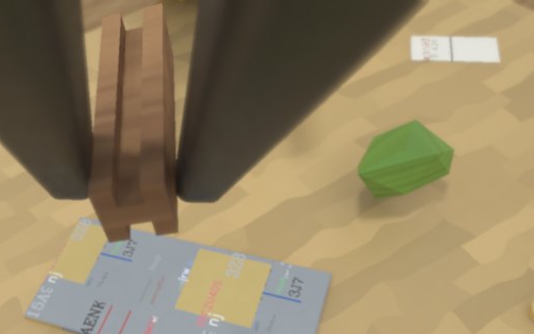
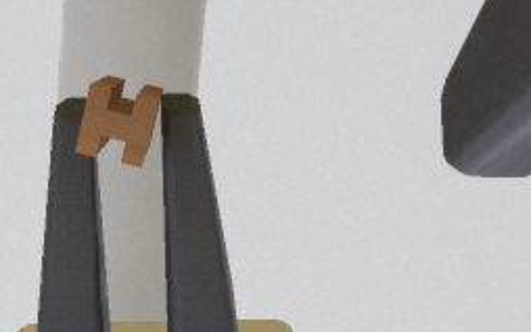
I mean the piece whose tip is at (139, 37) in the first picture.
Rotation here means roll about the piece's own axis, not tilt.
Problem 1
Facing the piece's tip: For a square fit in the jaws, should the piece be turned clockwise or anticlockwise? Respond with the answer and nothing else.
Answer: Anticlockwise

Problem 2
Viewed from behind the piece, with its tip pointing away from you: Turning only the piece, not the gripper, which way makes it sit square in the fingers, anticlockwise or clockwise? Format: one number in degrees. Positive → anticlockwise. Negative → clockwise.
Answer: -15.0

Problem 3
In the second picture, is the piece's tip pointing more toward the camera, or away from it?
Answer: Toward

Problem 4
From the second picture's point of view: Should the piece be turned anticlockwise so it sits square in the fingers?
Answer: Yes
